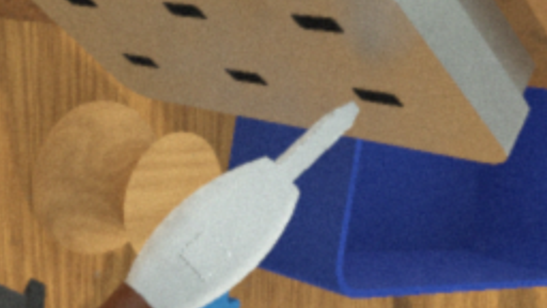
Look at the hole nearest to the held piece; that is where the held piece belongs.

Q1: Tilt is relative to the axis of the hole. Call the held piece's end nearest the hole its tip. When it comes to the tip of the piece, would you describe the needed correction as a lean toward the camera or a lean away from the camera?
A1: Toward
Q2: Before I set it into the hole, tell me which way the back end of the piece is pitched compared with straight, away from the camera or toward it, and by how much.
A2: Toward the camera by 2°
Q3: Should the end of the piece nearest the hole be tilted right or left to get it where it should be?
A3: left
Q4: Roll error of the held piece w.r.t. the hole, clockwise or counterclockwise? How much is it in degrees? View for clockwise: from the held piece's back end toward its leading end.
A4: counterclockwise, 37°
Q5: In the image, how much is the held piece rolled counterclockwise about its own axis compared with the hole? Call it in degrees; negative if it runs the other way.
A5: 37
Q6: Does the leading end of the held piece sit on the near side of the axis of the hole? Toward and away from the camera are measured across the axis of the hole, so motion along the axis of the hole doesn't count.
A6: yes
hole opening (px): (377, 97)
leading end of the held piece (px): (351, 107)
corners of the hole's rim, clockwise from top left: (349, 87), (394, 93), (405, 107), (360, 100)
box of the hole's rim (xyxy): [349, 87, 405, 107]
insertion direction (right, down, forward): [0.49, -0.84, 0.23]
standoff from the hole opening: 4 mm
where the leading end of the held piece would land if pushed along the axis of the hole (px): (364, 80)
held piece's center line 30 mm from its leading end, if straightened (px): (252, 300)
